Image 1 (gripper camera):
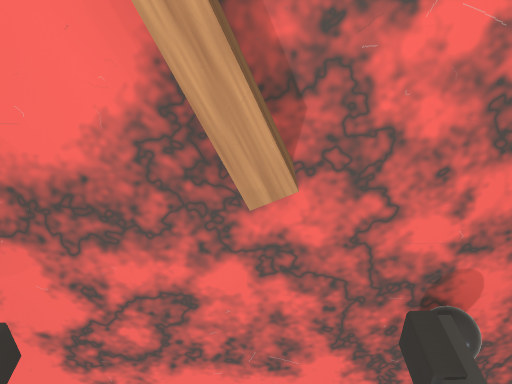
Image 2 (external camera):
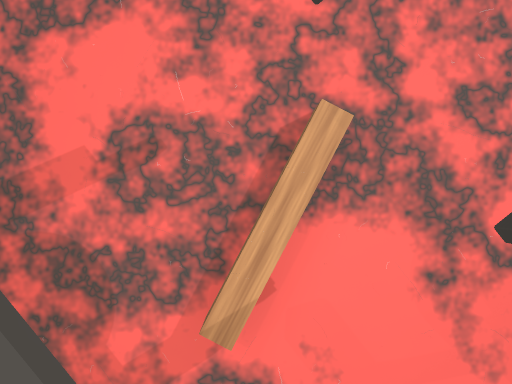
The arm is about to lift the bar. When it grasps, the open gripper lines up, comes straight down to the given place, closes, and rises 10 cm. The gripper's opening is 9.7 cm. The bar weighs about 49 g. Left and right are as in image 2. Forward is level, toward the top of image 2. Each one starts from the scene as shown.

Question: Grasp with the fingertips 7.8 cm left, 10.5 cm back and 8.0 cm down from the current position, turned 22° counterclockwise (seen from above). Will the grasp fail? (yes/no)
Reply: no

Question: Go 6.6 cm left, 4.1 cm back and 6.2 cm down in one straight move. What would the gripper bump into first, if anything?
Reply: Nothing
